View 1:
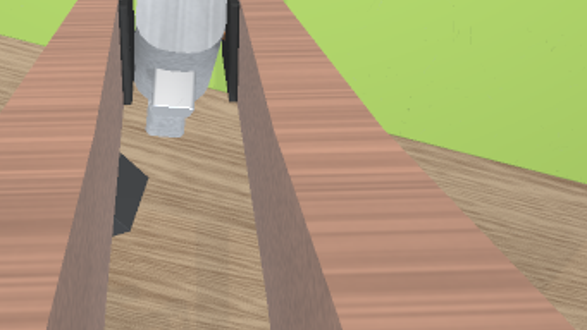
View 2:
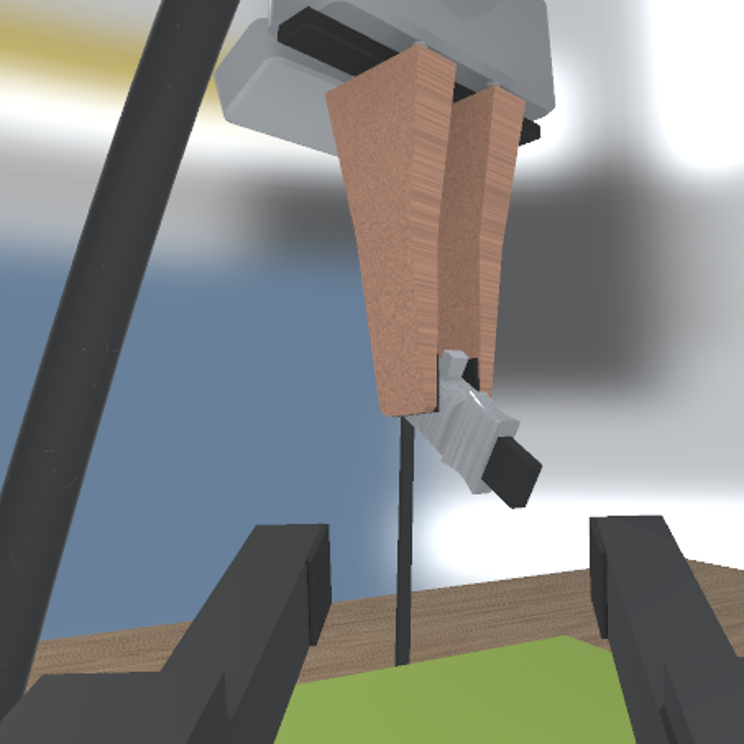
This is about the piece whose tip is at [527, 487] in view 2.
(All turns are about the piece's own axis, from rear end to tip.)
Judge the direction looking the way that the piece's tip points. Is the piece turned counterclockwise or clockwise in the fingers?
Clockwise
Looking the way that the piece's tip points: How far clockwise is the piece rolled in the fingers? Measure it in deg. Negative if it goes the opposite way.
5
